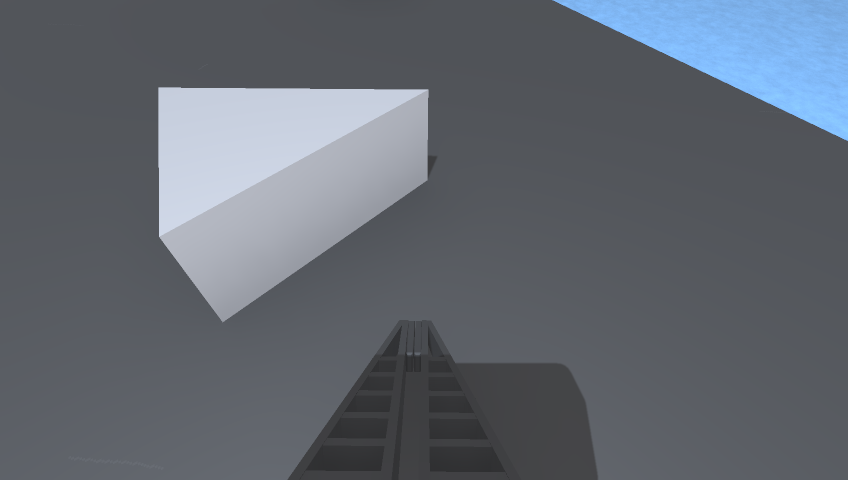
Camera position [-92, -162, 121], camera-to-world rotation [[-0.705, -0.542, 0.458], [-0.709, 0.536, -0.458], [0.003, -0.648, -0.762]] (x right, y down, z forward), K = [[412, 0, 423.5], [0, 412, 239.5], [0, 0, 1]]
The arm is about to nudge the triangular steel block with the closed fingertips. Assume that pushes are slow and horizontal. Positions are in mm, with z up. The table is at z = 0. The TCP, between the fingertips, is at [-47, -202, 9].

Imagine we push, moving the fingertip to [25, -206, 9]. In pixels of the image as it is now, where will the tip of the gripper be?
[290, 202]

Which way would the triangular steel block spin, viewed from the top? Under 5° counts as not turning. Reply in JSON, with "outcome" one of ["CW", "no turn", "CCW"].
{"outcome": "no turn"}

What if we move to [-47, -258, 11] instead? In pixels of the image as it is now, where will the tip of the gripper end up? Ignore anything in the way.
[526, 228]
